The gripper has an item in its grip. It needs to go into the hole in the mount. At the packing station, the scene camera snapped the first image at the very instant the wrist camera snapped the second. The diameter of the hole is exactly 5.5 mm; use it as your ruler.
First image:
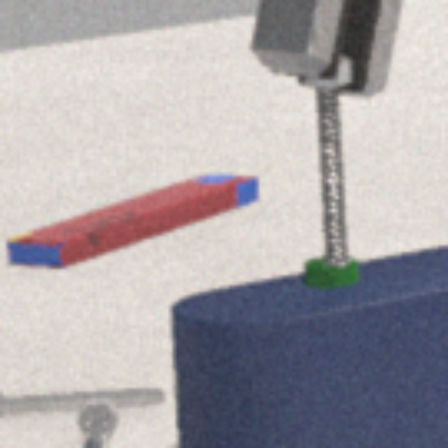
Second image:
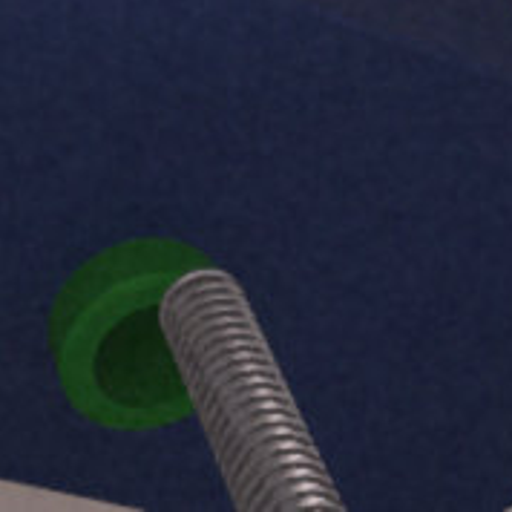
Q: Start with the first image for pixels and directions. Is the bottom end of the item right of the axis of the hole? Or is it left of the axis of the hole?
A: Right
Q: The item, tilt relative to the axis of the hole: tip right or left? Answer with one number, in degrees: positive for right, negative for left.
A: 0
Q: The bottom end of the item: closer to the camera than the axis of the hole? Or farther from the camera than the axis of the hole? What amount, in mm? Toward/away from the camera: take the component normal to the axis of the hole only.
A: Closer, 3 mm
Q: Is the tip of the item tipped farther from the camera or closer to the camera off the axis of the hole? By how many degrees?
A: 0°
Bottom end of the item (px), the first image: x=336, y=263
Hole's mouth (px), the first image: x=330, y=260
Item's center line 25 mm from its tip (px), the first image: x=327, y=100
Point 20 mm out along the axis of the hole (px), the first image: x=323, y=130
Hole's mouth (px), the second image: x=153, y=356
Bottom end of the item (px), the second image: x=200, y=302
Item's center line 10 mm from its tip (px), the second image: x=257, y=434
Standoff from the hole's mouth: 0 mm
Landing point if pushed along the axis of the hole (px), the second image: x=199, y=301
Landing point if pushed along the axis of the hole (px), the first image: x=336, y=264
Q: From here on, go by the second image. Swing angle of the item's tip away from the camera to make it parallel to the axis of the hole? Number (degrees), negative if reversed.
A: 0
